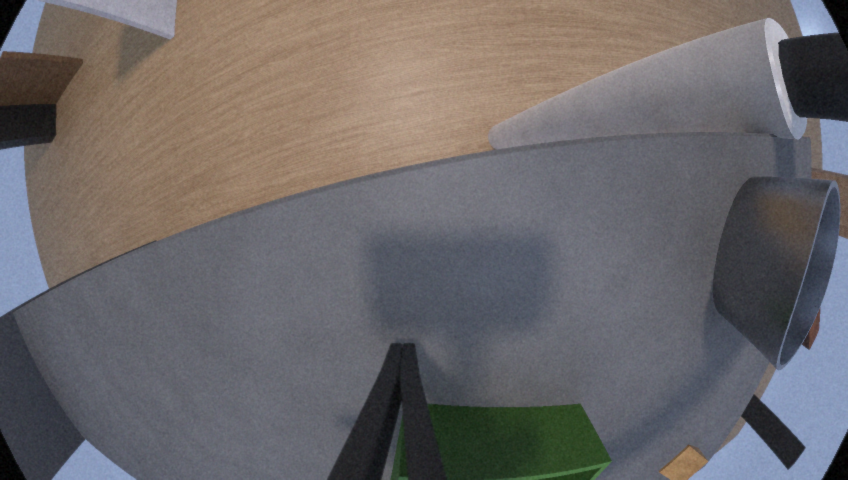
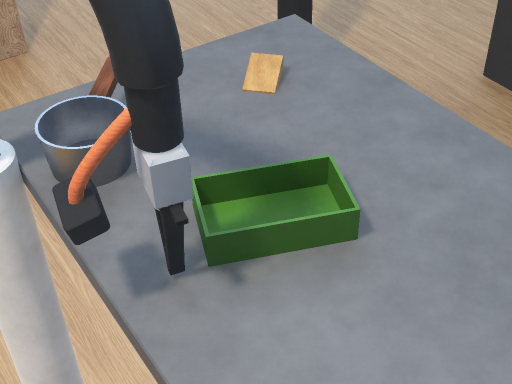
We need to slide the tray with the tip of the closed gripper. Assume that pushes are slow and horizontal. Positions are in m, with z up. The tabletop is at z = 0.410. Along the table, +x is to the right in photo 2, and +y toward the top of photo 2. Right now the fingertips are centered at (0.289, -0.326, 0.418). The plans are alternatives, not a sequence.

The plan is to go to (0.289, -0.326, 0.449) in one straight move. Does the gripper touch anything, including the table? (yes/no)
no

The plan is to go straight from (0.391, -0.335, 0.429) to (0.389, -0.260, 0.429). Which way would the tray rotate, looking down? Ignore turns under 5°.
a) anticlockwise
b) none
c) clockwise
b

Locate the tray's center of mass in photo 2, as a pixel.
(272, 212)
